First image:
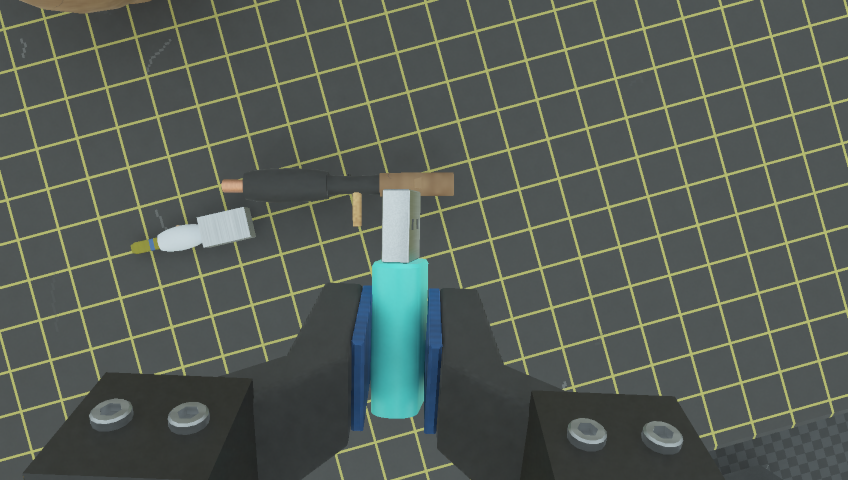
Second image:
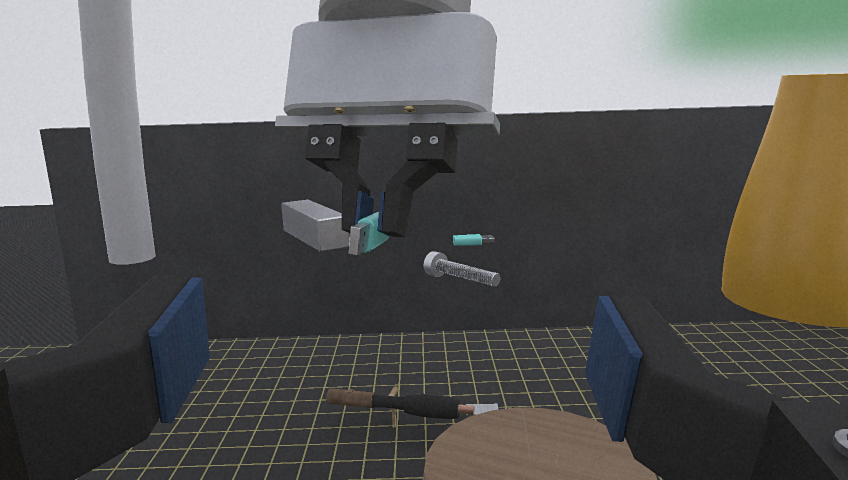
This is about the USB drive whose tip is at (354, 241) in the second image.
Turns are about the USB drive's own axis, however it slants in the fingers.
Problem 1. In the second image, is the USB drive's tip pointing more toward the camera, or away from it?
toward
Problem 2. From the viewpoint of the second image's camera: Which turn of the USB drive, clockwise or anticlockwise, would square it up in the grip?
anticlockwise
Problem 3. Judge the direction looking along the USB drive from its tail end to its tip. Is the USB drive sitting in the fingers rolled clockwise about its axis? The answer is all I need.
no
